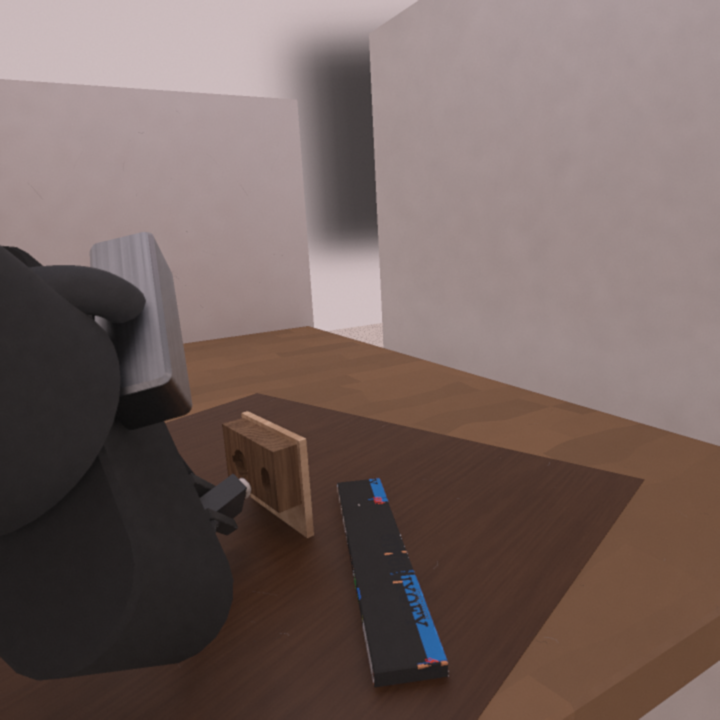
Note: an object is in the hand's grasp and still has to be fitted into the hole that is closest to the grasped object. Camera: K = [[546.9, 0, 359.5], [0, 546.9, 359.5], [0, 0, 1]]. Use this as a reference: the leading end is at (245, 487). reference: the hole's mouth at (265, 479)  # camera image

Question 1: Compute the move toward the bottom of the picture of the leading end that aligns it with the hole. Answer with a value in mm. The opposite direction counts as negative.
0.0

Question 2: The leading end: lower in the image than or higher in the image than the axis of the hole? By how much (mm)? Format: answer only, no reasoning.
0.0 mm

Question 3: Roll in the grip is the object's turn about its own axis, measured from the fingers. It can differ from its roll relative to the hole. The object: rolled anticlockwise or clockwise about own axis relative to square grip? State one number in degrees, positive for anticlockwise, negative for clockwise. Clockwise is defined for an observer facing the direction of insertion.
2

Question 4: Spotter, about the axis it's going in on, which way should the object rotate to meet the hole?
Counterclockwise

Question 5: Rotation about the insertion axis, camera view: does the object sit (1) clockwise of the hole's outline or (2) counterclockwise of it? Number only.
1

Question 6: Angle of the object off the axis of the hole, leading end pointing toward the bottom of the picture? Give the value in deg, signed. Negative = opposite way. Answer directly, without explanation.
-18

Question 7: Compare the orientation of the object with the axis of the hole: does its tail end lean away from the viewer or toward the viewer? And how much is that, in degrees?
toward, 3 deg

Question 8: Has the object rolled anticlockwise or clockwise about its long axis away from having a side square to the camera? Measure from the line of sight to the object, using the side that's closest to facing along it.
anticlockwise

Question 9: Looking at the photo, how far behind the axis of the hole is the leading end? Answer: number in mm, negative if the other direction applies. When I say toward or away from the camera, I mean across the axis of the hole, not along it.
0.0

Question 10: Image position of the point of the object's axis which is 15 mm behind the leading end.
(224, 503)

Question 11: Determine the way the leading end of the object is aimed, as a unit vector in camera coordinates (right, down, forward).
[0.62, -0.44, 0.65]

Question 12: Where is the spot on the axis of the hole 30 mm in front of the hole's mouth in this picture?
(216, 497)

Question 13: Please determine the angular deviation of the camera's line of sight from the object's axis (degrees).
67 deg

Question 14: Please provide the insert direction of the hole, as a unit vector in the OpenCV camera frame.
[0.78, -0.18, 0.59]

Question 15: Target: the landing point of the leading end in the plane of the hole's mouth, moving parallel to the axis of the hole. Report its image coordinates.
(265, 479)

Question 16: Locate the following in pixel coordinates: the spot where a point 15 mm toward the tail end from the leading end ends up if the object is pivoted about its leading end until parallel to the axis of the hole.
(219, 496)
